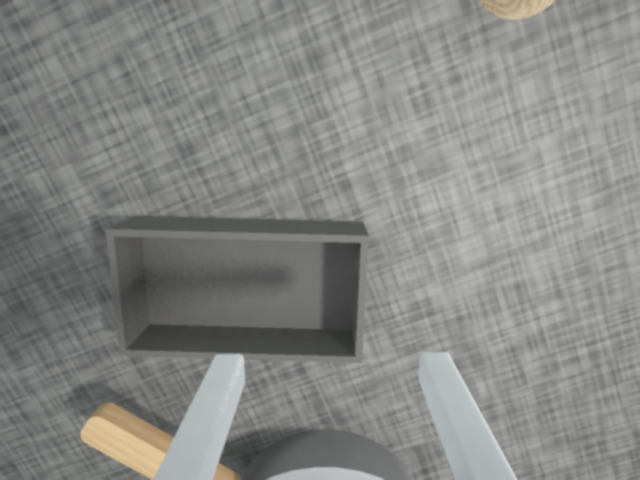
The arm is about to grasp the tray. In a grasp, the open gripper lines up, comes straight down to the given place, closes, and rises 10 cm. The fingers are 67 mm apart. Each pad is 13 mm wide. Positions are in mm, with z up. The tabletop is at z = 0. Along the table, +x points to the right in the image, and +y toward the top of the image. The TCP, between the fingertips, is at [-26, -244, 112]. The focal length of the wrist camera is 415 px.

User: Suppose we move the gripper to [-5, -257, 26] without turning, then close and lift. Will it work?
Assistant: Yes

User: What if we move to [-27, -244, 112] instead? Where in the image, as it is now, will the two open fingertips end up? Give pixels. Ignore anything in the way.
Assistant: [242, 367] and [415, 366]

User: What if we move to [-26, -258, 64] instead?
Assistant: [264, 340] and [396, 339]

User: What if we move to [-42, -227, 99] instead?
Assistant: [210, 312] and [374, 311]

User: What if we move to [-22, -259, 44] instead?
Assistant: [278, 323] and [399, 322]
